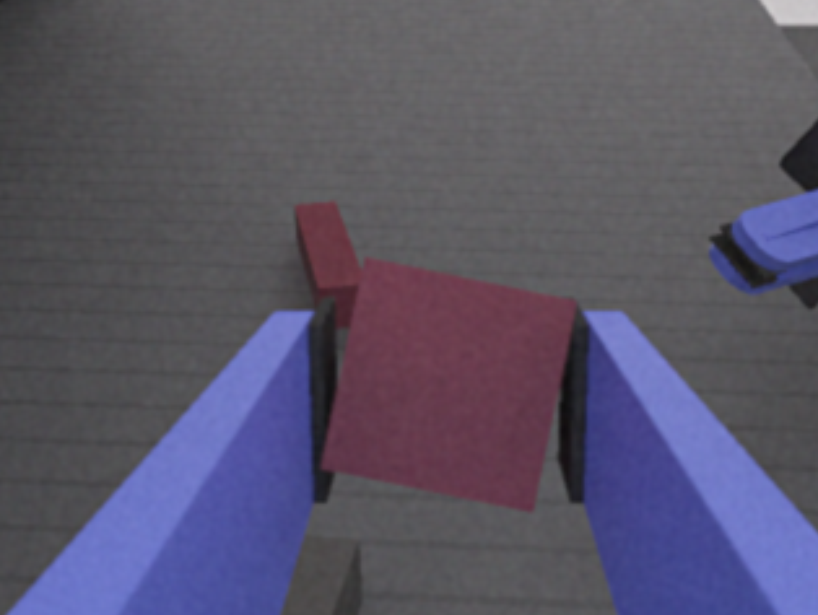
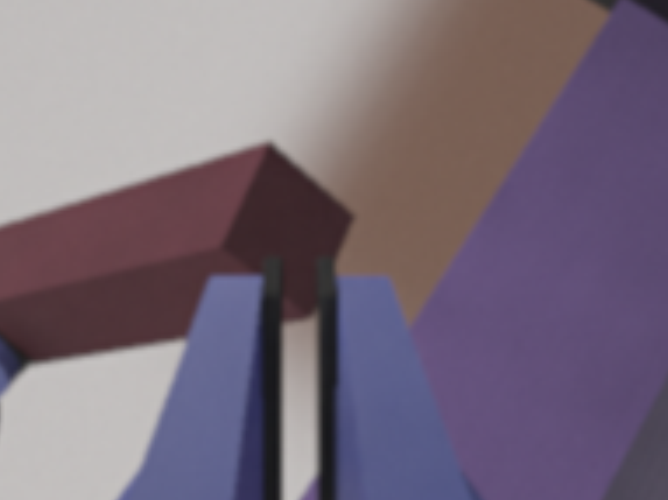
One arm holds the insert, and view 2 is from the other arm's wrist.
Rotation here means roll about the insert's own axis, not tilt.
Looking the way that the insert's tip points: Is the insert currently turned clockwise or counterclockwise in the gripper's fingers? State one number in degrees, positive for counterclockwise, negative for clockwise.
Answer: -12
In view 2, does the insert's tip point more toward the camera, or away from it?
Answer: toward
